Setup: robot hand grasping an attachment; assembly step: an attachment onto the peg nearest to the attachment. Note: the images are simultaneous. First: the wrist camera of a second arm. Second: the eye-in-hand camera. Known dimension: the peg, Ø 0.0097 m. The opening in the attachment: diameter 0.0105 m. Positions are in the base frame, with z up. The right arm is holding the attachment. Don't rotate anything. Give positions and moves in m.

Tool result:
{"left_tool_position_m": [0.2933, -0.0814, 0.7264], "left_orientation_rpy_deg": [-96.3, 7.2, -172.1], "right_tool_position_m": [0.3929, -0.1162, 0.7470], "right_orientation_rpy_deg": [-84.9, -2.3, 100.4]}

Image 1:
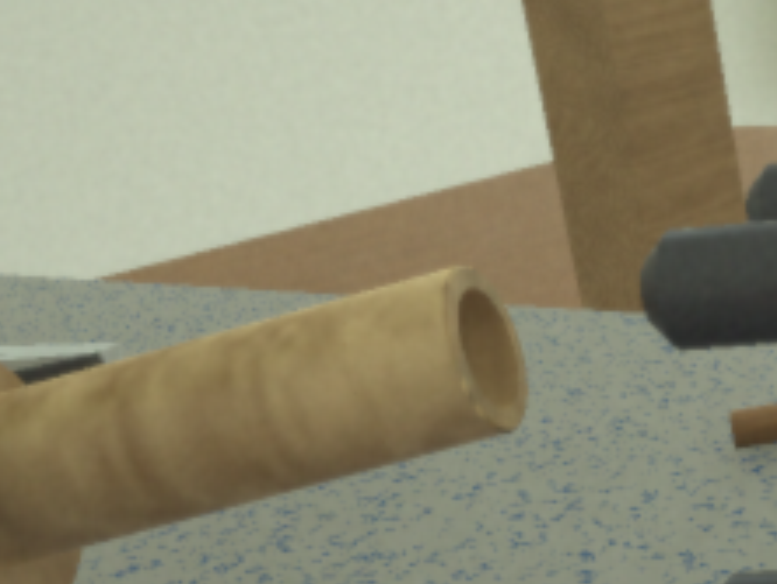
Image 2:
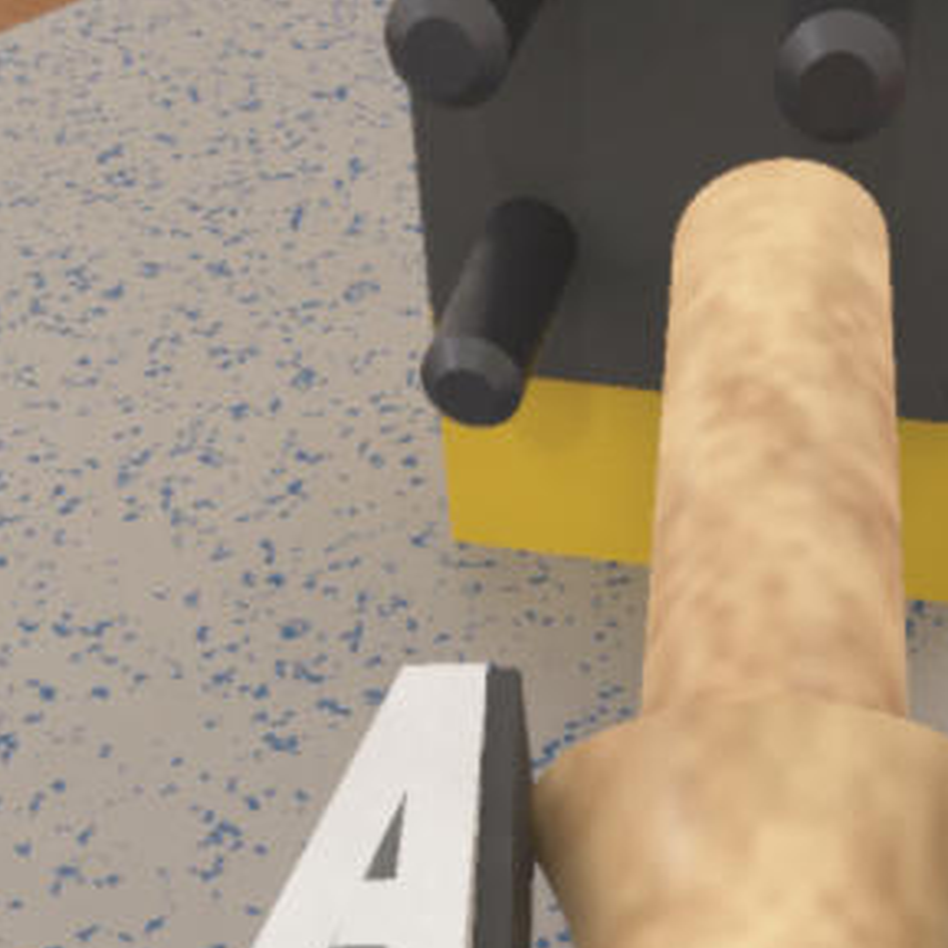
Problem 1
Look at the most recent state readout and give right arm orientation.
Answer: [-84.9, -2.3, 100.4]
